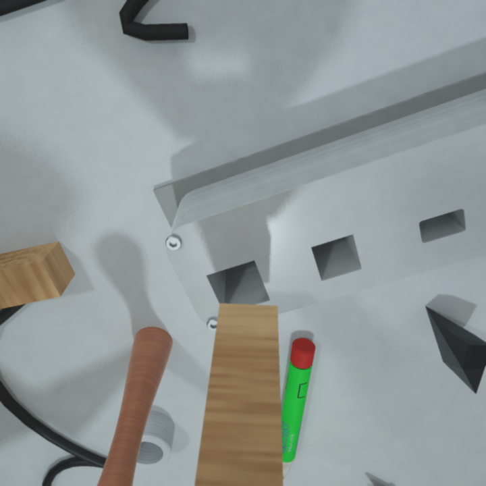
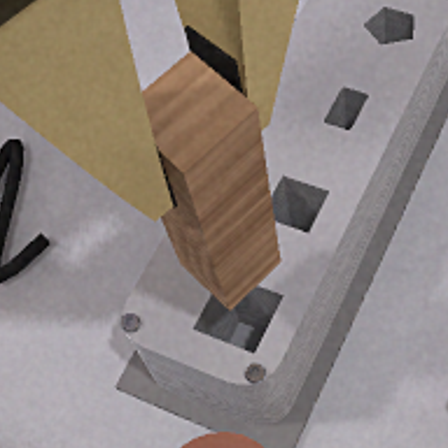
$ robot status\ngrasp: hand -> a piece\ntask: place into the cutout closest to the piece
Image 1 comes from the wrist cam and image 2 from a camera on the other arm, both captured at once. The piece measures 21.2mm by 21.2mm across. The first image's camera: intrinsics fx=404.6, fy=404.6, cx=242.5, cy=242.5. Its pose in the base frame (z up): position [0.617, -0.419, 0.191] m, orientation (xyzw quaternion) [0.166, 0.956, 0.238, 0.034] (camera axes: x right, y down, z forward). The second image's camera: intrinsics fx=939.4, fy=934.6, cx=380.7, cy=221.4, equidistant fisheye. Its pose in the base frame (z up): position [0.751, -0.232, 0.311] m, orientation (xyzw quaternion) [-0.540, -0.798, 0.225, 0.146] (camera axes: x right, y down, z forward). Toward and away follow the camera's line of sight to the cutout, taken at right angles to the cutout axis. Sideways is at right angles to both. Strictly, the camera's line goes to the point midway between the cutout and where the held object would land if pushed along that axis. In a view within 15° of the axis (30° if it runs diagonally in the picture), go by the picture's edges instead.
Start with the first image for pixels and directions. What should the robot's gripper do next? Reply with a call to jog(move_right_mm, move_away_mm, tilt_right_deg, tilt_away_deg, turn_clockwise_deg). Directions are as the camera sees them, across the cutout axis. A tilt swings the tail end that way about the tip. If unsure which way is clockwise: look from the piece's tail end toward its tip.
jog(-3.5, 1.2, 4, -7, -20)
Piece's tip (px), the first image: (248, 324)
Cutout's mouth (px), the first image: (238, 288)
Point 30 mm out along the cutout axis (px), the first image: (239, 333)
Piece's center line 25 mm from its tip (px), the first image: (245, 381)
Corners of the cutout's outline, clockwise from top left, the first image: (206, 275), (254, 260), (270, 300), (224, 313)
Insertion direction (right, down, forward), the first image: [-0.01, -0.47, 0.88]
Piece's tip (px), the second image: (230, 263)
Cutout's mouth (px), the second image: (238, 312)
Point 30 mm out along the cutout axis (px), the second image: (223, 268)
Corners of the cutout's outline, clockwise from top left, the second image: (222, 272), (283, 295), (254, 353), (192, 329)
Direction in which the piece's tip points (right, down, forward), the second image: [-0.04, 0.40, 0.91]
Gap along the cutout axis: 26.6 mm
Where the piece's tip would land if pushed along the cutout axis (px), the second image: (243, 302)
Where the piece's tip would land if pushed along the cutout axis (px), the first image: (246, 285)
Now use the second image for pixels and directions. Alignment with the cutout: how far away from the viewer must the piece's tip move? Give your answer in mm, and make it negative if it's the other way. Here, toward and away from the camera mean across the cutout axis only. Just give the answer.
-2.8
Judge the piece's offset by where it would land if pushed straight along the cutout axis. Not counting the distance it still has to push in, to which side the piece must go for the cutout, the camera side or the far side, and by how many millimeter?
To the camera side, 2.8 mm.
